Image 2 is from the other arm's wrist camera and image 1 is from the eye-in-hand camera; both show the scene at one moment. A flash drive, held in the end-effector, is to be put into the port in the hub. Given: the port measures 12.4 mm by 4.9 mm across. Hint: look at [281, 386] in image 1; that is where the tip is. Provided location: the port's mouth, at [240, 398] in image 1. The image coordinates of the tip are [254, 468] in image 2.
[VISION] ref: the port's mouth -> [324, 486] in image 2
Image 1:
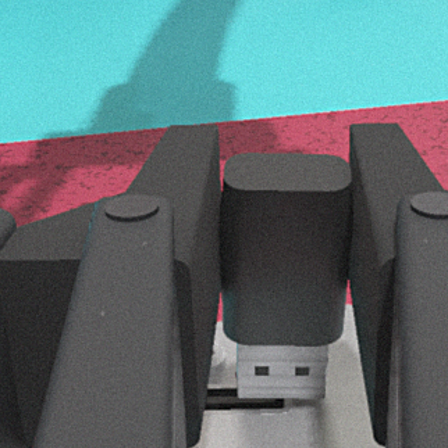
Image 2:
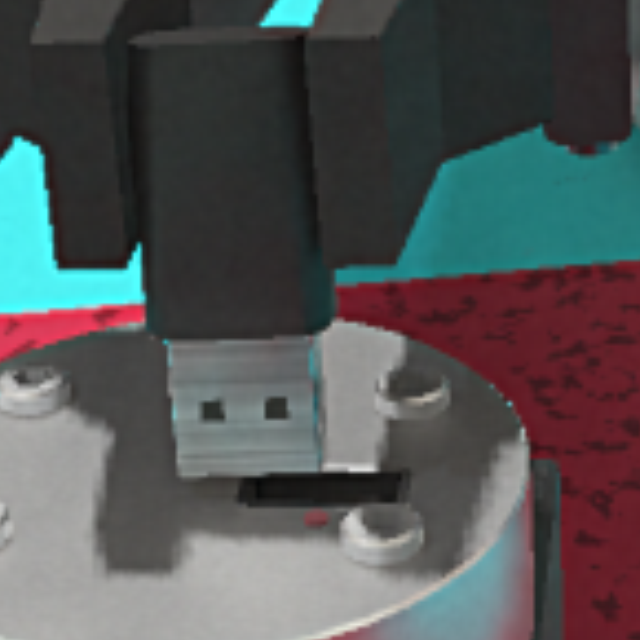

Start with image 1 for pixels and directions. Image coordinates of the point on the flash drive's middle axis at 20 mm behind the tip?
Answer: [284, 279]

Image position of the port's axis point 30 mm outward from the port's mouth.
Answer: [227, 203]

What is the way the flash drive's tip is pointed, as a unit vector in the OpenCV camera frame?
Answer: [-0.02, 0.81, 0.58]

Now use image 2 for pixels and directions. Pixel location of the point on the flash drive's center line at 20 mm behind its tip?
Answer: [235, 232]

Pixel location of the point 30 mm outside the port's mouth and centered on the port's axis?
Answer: [305, 157]

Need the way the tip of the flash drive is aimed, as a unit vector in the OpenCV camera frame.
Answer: [0.06, 0.98, 0.17]

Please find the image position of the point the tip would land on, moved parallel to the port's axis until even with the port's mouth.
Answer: [255, 487]

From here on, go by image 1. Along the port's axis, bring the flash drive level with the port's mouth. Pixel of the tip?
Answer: [281, 397]

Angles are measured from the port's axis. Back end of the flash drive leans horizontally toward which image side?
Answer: Right

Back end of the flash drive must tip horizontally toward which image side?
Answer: Left

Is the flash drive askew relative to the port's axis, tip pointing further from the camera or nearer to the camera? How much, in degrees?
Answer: 13° further

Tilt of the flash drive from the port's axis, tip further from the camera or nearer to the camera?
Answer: Further

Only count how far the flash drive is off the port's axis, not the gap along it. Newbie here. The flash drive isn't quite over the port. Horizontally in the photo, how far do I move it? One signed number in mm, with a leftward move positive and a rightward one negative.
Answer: +5.8 mm

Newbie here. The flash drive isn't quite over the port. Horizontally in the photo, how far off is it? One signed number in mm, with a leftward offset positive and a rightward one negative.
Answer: -5.8 mm
